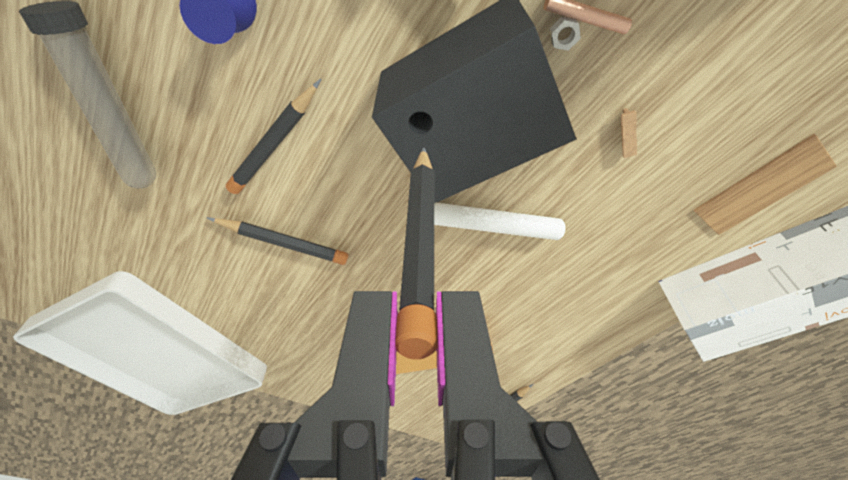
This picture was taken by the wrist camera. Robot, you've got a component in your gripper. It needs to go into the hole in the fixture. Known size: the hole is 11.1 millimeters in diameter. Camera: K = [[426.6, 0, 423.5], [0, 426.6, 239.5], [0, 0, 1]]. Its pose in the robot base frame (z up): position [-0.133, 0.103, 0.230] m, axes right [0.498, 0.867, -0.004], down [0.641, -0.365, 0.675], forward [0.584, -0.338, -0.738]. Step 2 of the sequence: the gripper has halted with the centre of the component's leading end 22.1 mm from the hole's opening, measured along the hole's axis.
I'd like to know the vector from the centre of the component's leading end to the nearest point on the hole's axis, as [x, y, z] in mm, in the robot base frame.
[-0.8, -1.2, 0.0]

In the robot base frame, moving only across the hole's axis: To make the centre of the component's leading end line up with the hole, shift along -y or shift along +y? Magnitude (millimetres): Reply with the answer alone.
-y, 1.2 mm

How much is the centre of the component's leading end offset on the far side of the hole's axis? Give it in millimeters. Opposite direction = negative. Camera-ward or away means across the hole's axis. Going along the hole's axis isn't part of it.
0.1

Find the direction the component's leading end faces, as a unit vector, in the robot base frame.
[0.07, -0.02, -1.00]

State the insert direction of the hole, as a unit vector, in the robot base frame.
[0.00, 0.00, -1.00]

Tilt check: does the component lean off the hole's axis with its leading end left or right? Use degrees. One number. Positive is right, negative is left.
1

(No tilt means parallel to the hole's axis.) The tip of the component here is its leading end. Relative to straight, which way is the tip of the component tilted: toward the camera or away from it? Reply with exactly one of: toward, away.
away

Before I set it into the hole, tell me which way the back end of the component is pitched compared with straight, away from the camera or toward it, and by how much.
Toward the camera by 4°

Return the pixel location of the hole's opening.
(420, 122)

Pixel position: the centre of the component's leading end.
(423, 148)

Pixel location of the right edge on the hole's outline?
(433, 123)

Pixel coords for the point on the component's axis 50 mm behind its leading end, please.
(420, 220)

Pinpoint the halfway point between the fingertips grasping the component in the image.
(416, 304)

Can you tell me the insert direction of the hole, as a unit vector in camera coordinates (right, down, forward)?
[0.00, -0.68, 0.74]

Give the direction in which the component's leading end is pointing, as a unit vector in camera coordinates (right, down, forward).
[0.02, -0.62, 0.78]

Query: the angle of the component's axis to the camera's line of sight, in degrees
27°

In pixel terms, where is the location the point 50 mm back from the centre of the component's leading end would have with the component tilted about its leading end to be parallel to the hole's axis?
(423, 229)

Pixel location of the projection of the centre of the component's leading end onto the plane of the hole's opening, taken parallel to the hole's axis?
(423, 123)

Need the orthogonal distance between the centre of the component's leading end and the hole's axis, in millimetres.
1.5 mm
